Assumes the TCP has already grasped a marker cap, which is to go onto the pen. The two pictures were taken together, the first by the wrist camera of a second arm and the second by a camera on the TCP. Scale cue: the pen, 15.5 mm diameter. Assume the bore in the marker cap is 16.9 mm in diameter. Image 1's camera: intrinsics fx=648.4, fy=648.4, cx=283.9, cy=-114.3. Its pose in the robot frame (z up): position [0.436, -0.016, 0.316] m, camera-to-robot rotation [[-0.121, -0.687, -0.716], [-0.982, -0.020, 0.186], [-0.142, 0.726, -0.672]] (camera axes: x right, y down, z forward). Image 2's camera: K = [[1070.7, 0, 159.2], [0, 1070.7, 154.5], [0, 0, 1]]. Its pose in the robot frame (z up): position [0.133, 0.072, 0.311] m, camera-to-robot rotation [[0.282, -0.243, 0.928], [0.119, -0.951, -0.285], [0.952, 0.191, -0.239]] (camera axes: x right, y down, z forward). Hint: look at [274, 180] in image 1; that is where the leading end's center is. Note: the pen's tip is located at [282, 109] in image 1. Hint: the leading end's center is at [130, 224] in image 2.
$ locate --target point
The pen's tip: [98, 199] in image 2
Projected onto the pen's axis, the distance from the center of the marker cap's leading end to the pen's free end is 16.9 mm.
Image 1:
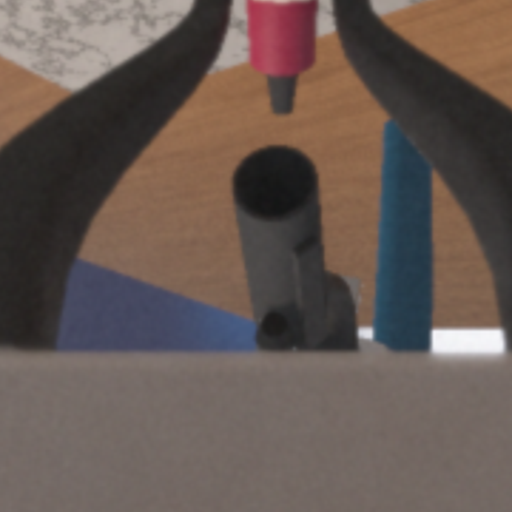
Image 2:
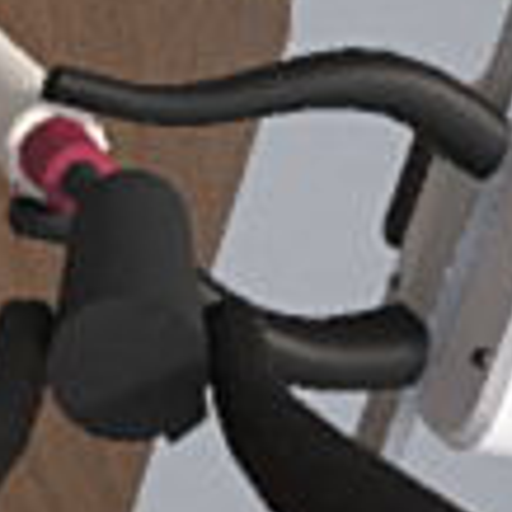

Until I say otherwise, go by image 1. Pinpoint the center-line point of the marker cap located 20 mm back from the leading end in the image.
[281, 236]

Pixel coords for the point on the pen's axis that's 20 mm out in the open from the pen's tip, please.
[282, 194]

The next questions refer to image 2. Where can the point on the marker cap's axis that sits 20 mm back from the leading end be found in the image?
[129, 273]

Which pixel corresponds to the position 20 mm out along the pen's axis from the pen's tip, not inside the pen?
[136, 241]

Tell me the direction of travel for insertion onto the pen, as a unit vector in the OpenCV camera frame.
[-0.35, -0.30, 0.89]

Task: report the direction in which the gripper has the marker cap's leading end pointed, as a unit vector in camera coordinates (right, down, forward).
[-0.02, -0.29, 0.96]

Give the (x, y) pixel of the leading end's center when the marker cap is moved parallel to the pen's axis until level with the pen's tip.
[98, 190]

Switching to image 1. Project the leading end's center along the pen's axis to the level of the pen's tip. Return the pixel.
[274, 108]

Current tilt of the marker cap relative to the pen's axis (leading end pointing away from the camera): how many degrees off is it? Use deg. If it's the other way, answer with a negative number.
-19.1

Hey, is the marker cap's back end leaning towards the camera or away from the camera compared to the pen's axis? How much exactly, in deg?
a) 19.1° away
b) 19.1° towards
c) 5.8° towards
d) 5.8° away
a

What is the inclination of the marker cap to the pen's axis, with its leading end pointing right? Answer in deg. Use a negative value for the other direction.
-4.4

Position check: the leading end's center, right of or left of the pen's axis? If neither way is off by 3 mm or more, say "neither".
neither
